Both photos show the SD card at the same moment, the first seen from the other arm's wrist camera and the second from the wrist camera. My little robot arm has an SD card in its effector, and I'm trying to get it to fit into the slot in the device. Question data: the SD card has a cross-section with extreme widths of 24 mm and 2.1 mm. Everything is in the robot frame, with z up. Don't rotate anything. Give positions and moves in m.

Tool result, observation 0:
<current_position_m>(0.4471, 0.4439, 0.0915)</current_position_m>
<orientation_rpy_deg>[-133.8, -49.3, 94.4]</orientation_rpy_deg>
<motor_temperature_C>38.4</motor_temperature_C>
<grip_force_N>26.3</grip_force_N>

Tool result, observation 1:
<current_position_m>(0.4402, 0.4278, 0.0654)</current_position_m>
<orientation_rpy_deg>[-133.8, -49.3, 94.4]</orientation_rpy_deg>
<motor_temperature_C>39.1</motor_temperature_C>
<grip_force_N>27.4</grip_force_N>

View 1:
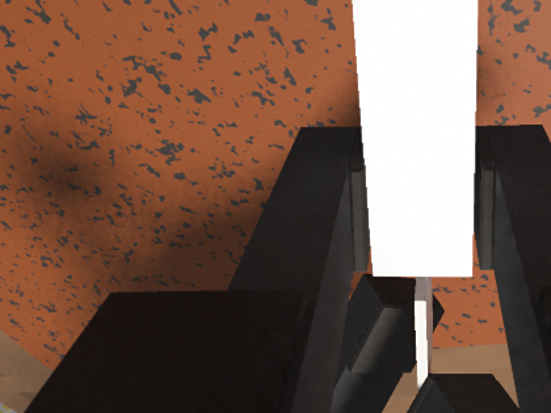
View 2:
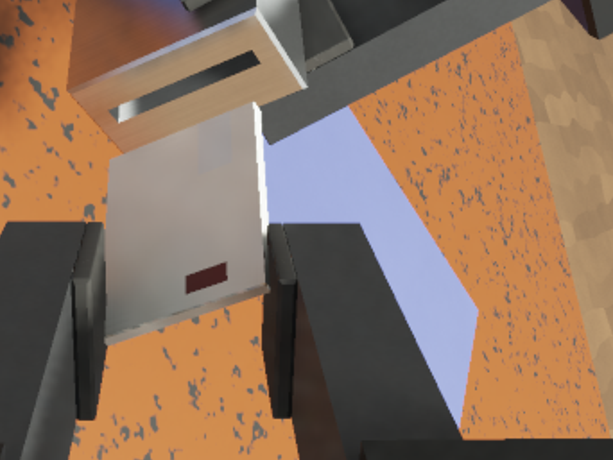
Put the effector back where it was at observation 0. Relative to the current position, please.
(0.0069, 0.0161, 0.0261)
